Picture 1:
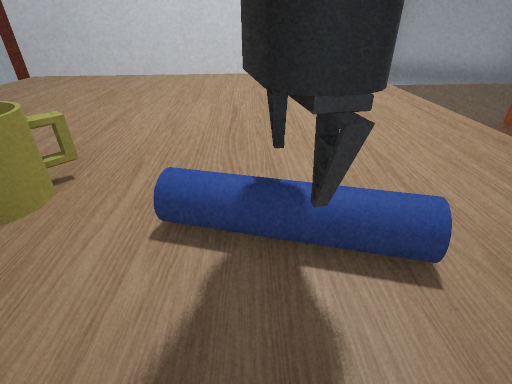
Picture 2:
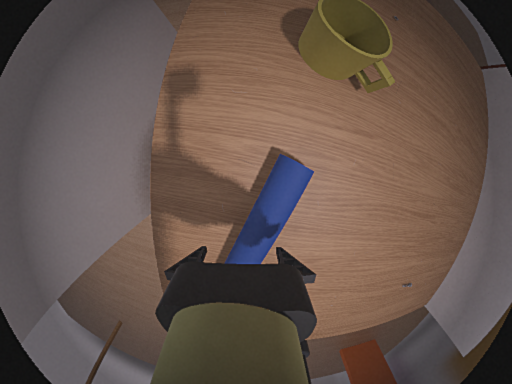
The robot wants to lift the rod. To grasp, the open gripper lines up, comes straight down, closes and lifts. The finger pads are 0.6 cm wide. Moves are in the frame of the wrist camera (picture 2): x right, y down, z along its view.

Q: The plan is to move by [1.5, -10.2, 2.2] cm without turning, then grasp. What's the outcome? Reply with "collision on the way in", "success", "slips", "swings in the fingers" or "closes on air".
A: closes on air

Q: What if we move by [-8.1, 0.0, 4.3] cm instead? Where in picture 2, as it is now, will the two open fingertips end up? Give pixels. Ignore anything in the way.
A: [158, 233] and [205, 236]

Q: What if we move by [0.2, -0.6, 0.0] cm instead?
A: [208, 243] and [278, 243]
